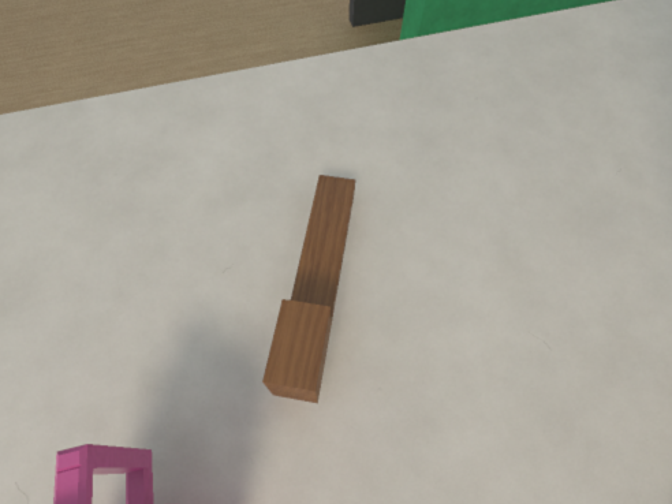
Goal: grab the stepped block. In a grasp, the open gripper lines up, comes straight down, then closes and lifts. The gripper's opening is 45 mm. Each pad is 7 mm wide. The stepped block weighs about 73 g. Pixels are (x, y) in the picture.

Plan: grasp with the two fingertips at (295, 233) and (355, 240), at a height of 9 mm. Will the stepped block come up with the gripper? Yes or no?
Yes
